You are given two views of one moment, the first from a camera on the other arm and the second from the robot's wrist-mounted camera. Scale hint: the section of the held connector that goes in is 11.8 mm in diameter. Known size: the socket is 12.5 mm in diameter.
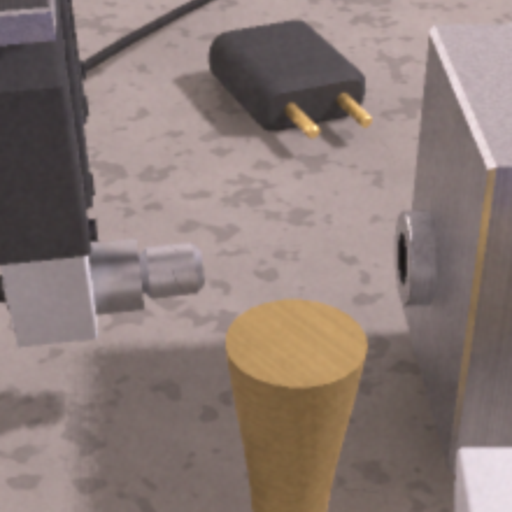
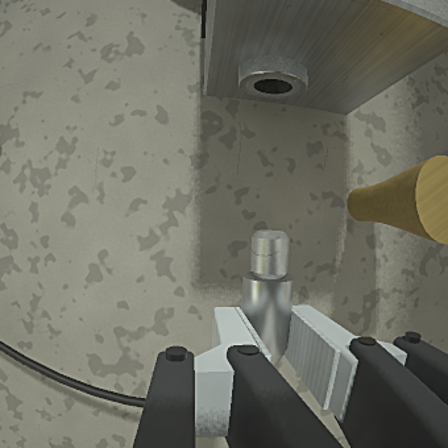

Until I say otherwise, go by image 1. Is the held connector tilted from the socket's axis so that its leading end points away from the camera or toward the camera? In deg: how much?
1.0 degrees away
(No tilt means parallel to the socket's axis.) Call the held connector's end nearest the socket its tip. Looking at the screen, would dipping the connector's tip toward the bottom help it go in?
Yes
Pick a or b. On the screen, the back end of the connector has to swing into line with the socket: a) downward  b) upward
b
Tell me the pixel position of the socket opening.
[402, 258]
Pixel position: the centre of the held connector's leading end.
[202, 267]
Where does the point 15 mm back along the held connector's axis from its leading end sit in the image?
[136, 274]
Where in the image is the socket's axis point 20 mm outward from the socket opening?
[317, 261]
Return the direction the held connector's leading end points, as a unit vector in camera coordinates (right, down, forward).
[0.99, -0.11, 0.12]
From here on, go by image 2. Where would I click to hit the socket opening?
[272, 86]
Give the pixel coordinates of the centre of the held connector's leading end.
[270, 231]
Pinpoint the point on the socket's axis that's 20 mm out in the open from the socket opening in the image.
[272, 145]
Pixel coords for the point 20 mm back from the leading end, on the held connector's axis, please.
[267, 294]
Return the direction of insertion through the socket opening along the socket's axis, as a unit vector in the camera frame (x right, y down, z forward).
[0.06, -0.99, -0.14]
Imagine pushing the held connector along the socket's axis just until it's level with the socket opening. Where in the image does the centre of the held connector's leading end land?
[275, 87]
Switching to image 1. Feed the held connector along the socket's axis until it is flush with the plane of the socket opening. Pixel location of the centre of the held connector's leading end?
[403, 261]
